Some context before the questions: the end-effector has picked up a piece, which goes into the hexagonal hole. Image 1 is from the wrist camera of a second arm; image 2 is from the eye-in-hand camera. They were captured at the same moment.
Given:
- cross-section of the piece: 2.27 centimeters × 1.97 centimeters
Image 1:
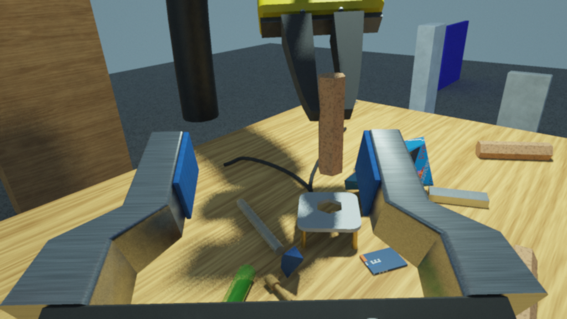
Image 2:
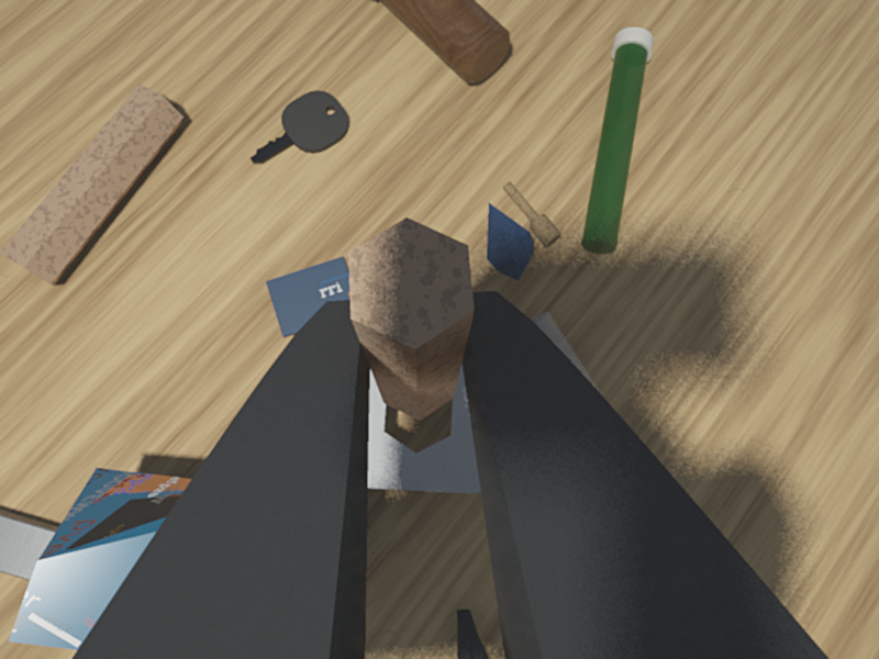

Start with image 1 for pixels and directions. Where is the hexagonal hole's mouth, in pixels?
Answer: (329, 205)
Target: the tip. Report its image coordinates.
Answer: (330, 170)
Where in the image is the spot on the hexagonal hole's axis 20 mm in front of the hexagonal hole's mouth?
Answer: (329, 187)
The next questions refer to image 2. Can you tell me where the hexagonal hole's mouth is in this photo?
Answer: (418, 414)
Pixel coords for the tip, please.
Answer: (417, 380)
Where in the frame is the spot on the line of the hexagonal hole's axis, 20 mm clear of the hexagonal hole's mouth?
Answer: (418, 404)
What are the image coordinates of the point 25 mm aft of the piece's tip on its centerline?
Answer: (415, 361)
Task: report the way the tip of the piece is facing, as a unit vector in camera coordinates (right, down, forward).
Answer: [-0.02, 0.27, 0.96]
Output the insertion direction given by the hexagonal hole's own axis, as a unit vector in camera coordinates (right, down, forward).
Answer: [-0.02, 0.27, 0.96]
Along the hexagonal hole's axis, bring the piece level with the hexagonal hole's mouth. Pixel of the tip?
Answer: (418, 403)
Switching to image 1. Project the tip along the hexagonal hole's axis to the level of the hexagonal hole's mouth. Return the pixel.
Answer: (329, 208)
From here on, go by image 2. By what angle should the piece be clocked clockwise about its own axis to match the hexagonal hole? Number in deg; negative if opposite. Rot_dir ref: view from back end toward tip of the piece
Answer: 7
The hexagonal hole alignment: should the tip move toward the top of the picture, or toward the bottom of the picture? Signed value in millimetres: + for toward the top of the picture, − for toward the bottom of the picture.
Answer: -3.8
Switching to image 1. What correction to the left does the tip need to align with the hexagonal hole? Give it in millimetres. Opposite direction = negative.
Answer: 0.4
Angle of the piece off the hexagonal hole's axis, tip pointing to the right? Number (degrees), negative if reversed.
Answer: 0
